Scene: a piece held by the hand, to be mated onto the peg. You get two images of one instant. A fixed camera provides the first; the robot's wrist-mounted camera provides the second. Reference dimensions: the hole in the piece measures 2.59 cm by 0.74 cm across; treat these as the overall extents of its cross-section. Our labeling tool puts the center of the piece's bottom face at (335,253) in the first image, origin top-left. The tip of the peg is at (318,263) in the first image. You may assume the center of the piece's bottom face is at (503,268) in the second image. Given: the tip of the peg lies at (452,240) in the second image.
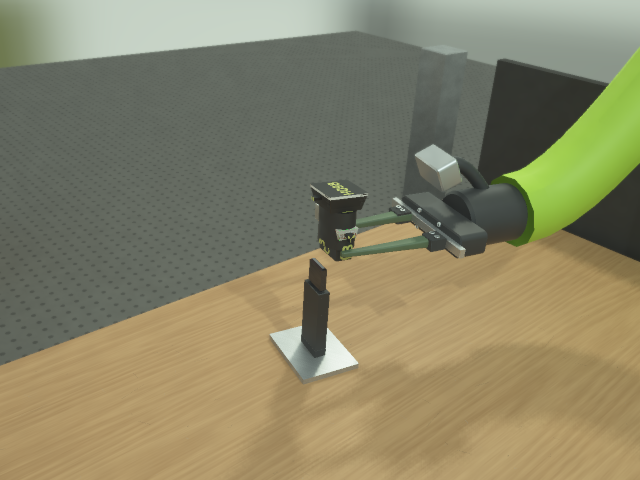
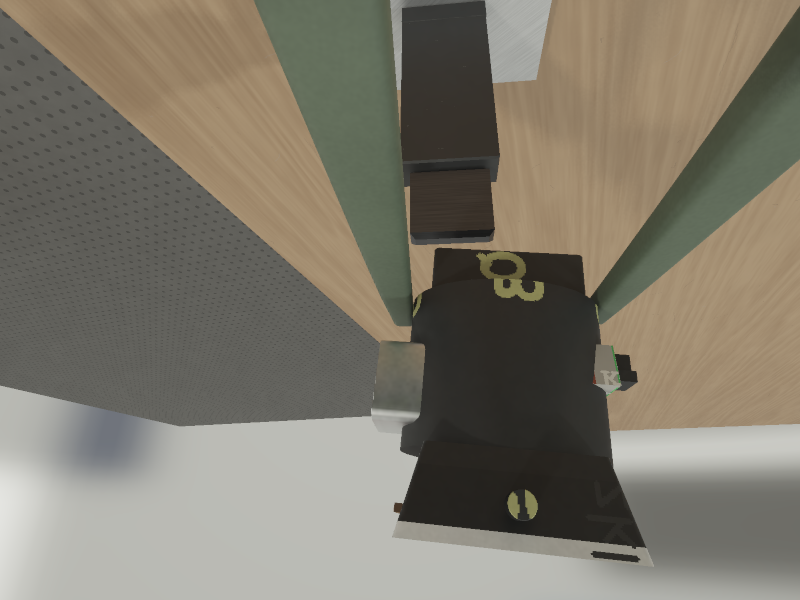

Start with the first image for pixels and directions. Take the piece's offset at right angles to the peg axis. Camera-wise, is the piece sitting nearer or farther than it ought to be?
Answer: nearer

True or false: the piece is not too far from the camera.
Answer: True

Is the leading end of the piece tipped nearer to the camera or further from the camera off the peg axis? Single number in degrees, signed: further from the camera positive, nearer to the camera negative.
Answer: -5

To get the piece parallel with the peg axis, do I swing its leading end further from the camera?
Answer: yes

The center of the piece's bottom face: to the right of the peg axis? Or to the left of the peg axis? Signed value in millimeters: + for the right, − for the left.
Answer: 15

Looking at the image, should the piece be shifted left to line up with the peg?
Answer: Yes

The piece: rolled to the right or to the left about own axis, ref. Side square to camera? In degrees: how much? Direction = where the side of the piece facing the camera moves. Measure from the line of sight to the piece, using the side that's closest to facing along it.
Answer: right, 28 degrees

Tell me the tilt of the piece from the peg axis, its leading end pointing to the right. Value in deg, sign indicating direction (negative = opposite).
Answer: 1

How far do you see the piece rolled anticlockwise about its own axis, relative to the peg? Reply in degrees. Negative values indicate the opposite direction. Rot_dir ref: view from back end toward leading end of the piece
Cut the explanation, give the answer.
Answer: -2

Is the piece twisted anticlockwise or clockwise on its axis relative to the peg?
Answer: clockwise

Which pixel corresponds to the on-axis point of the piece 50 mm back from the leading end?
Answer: (338,202)

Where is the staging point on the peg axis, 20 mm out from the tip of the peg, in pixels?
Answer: (319,244)

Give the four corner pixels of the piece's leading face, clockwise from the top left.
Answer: (318,247), (334,244), (352,259), (335,261)

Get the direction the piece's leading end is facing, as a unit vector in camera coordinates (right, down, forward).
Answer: [-0.04, 0.92, 0.39]

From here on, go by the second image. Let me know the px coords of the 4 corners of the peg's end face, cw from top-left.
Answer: (415,239), (489,236), (488,242), (416,245)

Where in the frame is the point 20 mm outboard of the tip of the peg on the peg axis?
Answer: (454,302)

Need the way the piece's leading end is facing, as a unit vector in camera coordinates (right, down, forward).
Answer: [0.10, -0.89, 0.44]

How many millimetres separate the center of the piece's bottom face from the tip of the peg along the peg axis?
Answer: 15 mm

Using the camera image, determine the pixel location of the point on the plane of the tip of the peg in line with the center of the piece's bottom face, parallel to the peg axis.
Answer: (498,218)

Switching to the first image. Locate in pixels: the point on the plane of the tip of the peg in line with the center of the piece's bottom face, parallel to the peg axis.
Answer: (334,267)

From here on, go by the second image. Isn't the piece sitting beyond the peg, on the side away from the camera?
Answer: No
